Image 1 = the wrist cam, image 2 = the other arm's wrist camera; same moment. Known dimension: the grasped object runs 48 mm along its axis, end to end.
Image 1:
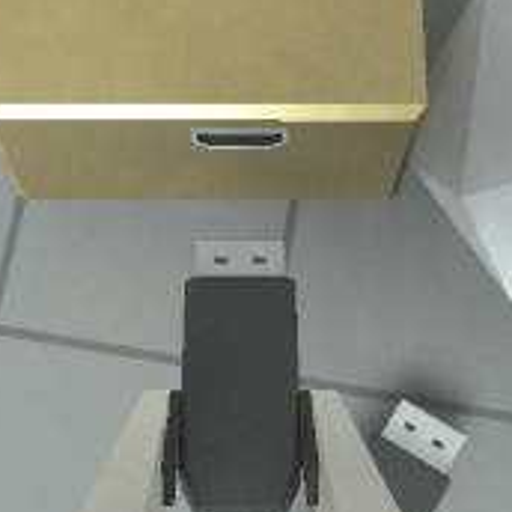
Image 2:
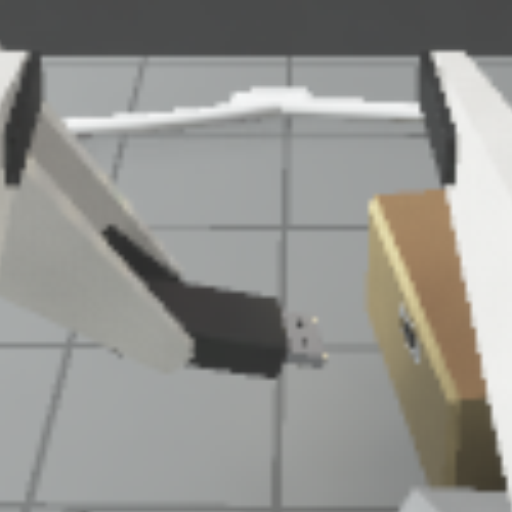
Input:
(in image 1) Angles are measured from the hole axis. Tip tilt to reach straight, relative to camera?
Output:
18.4° toward the camera.
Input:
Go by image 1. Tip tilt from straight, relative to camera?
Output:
18.4° away from the camera.
